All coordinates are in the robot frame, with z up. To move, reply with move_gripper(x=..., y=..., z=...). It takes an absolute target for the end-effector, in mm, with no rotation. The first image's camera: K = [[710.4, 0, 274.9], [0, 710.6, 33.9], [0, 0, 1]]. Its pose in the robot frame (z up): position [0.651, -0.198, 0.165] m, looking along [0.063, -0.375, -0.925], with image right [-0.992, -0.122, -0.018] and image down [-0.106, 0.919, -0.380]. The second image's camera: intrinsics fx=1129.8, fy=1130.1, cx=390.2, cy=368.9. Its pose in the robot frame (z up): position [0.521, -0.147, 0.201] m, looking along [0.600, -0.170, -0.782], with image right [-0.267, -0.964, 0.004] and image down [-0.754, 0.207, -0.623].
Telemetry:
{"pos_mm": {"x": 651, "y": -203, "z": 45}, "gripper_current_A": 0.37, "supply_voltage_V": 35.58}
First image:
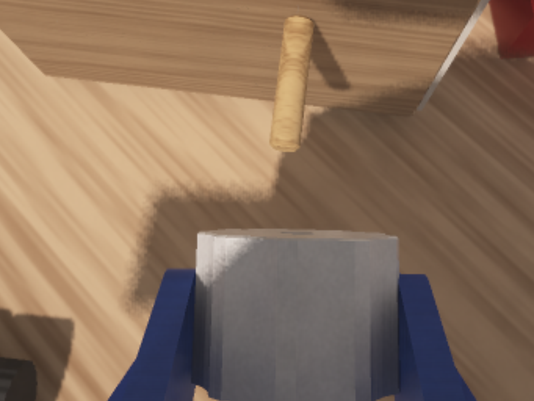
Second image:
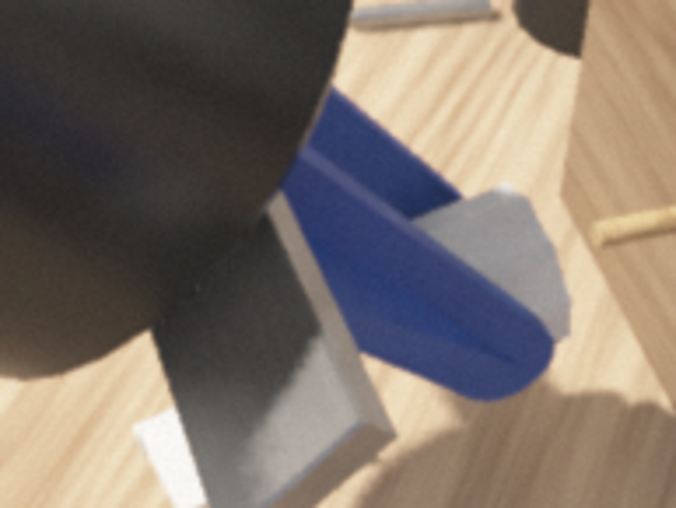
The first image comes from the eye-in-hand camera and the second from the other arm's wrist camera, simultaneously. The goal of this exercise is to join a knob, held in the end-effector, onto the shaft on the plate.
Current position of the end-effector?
{"x": 651, "y": -203, "z": 45}
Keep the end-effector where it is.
move_gripper(x=651, y=-203, z=45)
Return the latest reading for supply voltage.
35.58 V
